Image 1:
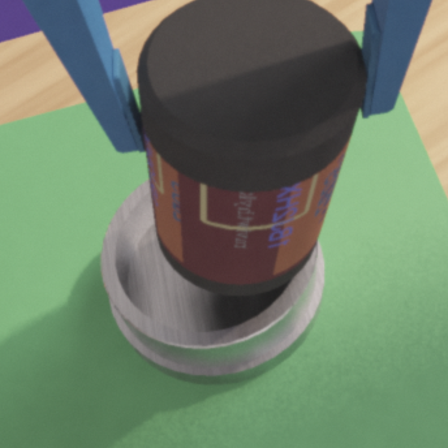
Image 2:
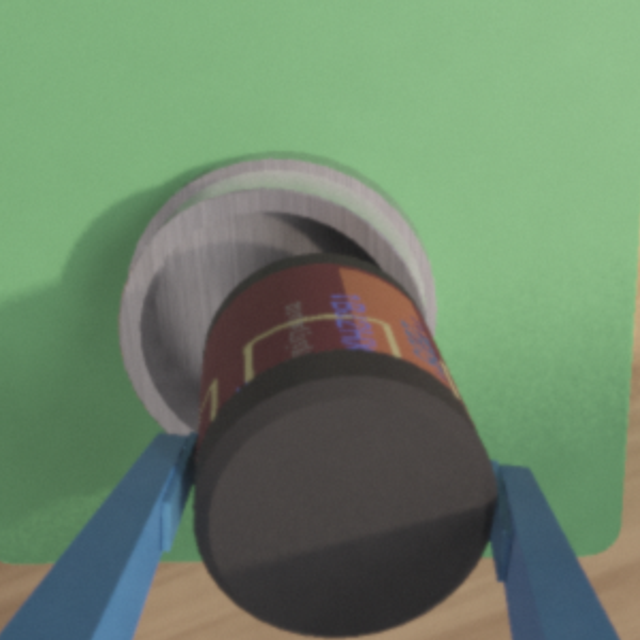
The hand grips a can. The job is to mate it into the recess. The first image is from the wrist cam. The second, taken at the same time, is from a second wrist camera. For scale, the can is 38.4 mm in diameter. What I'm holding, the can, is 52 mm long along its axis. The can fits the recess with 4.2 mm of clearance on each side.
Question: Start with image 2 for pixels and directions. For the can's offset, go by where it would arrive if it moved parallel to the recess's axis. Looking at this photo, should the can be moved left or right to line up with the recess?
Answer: It should be moved left.

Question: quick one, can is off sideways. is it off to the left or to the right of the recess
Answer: to the right

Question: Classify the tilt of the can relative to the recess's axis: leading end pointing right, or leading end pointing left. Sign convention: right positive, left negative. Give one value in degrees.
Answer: -8

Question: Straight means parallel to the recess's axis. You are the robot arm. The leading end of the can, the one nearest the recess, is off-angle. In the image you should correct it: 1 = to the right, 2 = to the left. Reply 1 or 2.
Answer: 1
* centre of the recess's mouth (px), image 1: [205, 245]
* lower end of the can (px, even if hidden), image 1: [236, 227]
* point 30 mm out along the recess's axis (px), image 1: [185, 172]
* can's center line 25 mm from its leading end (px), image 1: [242, 161]
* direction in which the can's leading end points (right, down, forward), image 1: [0.04, 0.42, 0.90]
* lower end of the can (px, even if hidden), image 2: [317, 356]
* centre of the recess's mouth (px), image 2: [272, 341]
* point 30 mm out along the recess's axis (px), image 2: [250, 415]
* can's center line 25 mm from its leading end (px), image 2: [329, 424]
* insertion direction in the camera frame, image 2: [0.04, -0.37, 0.93]
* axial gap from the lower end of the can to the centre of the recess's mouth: 5.9 mm
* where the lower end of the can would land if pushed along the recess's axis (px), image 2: [319, 343]
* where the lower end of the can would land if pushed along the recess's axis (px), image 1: [238, 240]

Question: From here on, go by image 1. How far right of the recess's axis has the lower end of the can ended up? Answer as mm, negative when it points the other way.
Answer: 8.2

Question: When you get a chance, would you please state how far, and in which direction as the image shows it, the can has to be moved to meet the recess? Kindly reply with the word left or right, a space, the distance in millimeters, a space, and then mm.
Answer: left 8.2 mm
